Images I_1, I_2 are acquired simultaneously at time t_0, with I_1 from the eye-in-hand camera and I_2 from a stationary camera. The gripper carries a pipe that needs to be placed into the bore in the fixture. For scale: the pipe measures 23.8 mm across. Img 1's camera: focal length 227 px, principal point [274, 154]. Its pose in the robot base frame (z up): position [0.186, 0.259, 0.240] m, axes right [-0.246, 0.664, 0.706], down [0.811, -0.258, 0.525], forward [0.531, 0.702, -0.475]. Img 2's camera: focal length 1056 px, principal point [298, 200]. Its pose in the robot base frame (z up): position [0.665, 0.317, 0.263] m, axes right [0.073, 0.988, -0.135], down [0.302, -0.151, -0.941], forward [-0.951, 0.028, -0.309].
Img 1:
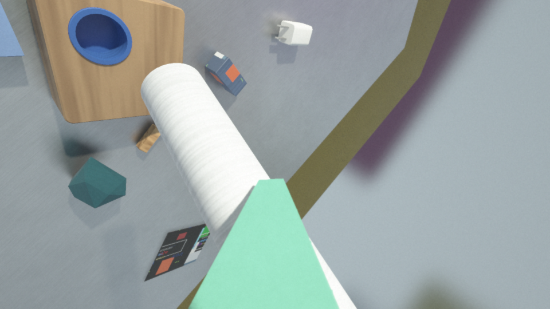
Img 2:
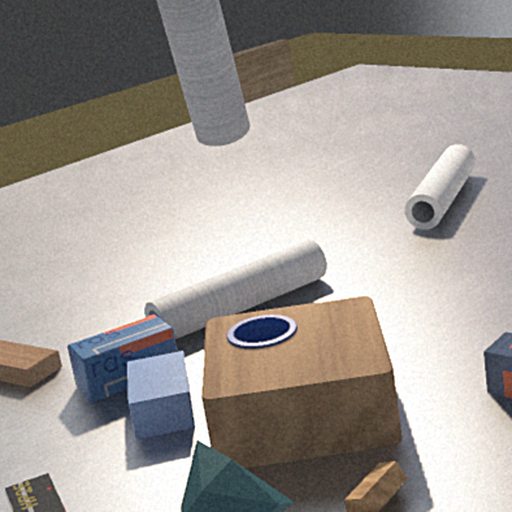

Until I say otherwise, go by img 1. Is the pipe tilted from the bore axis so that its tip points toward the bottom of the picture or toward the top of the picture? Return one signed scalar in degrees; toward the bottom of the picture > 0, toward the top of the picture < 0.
-15
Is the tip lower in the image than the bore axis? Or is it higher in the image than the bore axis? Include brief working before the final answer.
Tip at [174, 89], bore at [103, 38]
Gap along the axis ≈ 92.7 mm
Pushed straight in, it lands at [96, 28]
Its miss has a component of 11.9 px toward the top of the picture
Scale that way ≈ 2.02 px/mm
Offset = 11.9 / 2.02 = 5.9 mm
Answer: higher
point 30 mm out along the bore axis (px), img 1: [122, 53]
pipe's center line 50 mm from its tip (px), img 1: [235, 193]
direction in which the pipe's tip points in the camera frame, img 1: [-0.54, -0.77, 0.34]
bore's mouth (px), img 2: [261, 329]
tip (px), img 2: [223, 130]
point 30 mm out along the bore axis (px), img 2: [251, 268]
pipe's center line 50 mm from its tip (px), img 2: [195, 27]
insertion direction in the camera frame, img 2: [0.14, 0.94, 0.31]
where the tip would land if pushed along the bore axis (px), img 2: [255, 325]
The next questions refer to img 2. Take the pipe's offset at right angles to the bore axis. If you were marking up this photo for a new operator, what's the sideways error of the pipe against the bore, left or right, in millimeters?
Left, 2.7 mm
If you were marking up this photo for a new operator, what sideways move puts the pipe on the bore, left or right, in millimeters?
Right, 2.7 mm
